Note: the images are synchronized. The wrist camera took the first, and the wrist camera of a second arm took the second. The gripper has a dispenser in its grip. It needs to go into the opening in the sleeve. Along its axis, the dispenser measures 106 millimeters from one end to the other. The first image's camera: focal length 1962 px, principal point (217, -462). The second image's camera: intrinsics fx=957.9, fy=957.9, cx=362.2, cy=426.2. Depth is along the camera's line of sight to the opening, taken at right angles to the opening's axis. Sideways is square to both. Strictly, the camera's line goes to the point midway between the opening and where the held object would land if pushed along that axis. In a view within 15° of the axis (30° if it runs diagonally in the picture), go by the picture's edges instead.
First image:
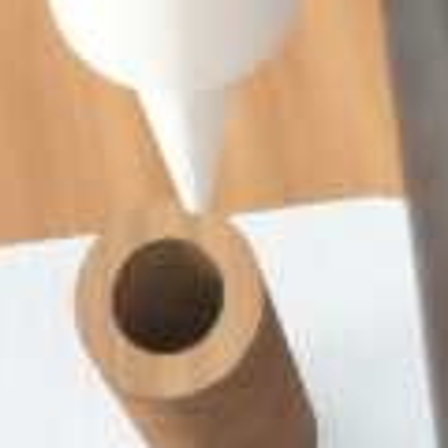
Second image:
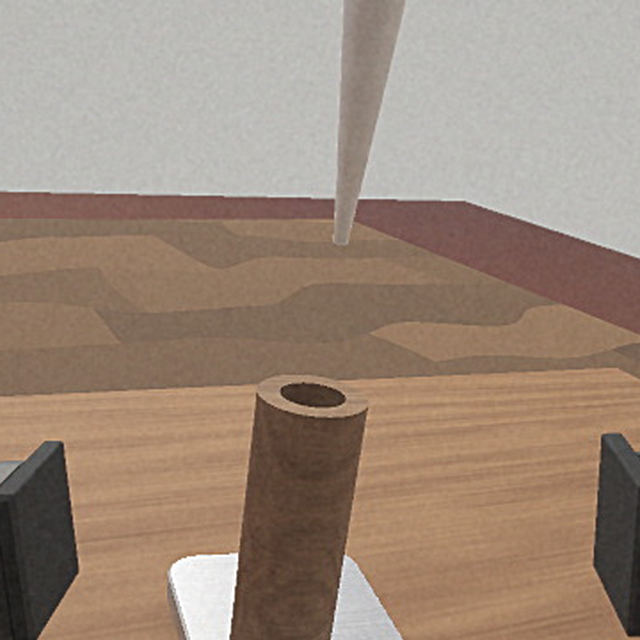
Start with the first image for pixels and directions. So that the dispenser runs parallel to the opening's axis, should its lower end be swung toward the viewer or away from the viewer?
Toward

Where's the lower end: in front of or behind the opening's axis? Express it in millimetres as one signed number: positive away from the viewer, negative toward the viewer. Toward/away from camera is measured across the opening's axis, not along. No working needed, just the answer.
-3.9

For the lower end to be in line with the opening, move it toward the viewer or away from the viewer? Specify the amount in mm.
3.9 mm away

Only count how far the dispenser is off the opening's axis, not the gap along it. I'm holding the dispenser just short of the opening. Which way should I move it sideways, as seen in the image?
Left.

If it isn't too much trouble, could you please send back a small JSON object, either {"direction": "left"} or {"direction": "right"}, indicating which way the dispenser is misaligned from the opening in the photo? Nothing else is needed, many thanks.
{"direction": "right"}

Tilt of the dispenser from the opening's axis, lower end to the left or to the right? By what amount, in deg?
5° left

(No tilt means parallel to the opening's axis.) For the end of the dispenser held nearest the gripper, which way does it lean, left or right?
right
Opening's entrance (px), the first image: (167, 295)
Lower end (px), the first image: (196, 200)
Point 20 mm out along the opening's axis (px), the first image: (134, 230)
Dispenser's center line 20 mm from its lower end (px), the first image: (190, 122)
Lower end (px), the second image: (340, 242)
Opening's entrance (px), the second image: (313, 394)
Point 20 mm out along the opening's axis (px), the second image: (327, 287)
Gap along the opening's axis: 29.4 mm
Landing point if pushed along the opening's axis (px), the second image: (317, 411)
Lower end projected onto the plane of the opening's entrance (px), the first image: (238, 300)

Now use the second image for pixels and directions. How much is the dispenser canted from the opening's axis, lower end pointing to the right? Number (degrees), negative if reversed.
0

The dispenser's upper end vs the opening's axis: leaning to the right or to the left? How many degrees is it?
0°
